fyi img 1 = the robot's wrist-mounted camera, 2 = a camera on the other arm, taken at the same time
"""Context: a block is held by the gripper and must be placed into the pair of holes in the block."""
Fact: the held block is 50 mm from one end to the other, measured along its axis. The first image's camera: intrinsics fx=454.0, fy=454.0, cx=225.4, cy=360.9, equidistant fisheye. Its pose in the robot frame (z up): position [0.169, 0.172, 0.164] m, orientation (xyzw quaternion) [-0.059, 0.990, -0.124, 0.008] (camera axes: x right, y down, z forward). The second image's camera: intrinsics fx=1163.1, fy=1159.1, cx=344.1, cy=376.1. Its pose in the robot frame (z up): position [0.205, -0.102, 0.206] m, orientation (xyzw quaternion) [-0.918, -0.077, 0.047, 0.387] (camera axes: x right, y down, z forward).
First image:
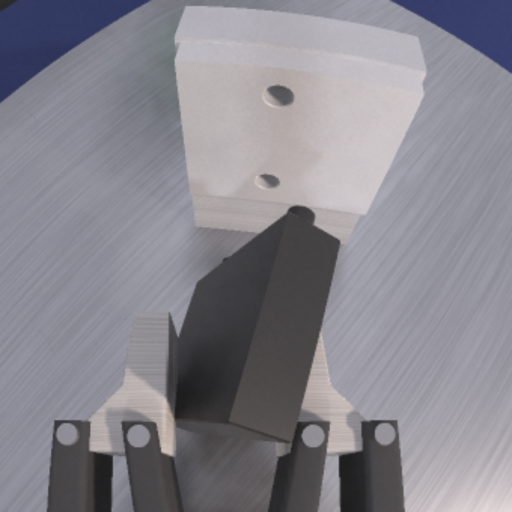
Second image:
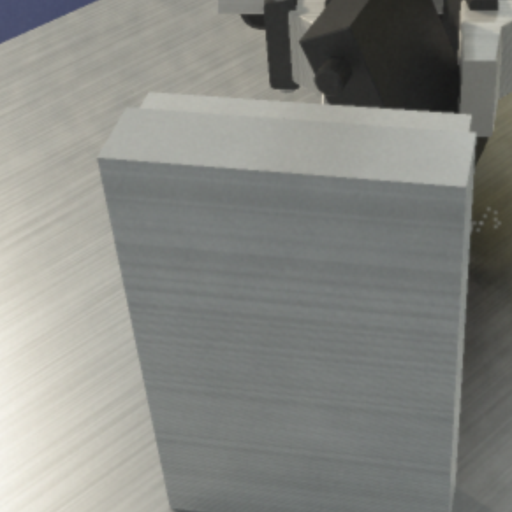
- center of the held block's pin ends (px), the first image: (263, 239)
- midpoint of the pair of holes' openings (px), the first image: (272, 143)
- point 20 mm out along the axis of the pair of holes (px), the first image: (267, 199)
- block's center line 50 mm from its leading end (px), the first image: (206, 429)
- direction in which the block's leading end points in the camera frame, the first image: [0.28, -0.93, 0.23]
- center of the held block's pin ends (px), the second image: (362, 158)
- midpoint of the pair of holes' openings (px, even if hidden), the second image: (337, 229)
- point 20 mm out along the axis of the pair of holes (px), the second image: (354, 173)
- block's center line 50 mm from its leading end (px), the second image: (428, 52)
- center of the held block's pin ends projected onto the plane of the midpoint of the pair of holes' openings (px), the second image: (337, 242)
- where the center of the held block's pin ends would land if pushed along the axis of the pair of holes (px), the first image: (271, 151)
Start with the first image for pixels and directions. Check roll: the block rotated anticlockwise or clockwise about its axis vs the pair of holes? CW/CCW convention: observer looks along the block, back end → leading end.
clockwise
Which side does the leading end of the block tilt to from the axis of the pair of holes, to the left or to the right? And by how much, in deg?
right, 10°
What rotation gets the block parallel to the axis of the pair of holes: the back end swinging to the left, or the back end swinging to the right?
right
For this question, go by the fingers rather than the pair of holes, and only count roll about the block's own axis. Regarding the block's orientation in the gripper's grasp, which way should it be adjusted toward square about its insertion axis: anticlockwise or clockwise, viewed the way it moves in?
Anticlockwise
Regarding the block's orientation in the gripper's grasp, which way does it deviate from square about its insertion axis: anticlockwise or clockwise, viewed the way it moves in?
Clockwise
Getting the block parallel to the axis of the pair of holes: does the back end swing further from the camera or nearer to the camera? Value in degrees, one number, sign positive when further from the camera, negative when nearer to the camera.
0
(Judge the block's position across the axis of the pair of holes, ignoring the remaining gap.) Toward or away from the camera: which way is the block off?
Away from the camera
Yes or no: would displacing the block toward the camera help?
Yes
